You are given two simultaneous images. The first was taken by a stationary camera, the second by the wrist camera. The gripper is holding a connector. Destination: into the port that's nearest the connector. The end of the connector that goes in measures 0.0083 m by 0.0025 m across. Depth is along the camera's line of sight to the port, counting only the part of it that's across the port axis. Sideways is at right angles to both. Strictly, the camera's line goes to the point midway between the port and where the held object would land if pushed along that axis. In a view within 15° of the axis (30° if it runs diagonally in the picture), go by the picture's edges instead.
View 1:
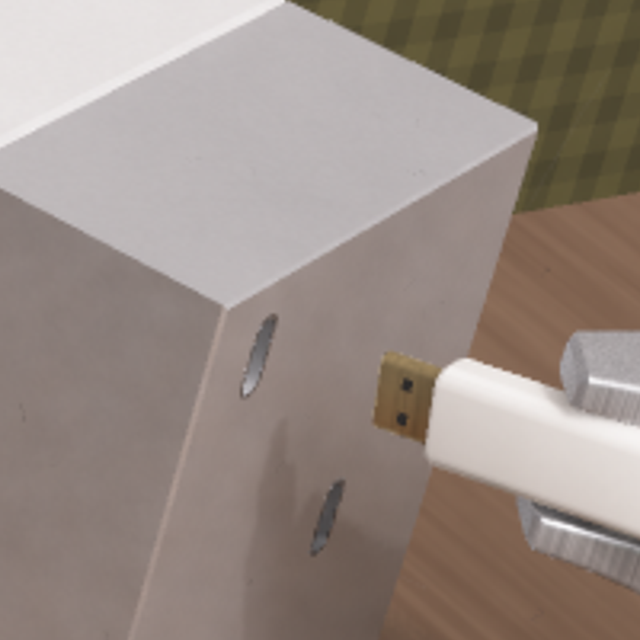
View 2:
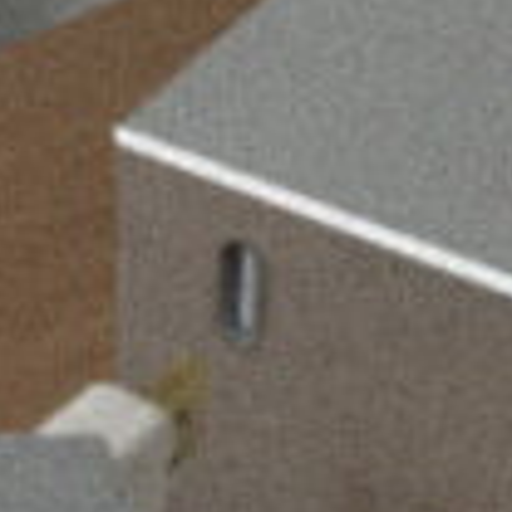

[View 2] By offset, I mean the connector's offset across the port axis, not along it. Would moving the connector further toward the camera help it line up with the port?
No
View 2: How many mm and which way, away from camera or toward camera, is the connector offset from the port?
3 mm toward the camera.
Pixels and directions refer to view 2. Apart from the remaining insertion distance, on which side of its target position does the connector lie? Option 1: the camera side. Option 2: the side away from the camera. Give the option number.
1
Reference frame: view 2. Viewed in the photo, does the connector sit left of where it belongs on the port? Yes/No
No
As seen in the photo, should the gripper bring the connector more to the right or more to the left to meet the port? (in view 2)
It should bring it more to the left.
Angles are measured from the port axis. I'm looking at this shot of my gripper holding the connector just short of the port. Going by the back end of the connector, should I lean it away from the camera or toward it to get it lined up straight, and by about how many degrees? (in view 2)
Away from the camera, 8°
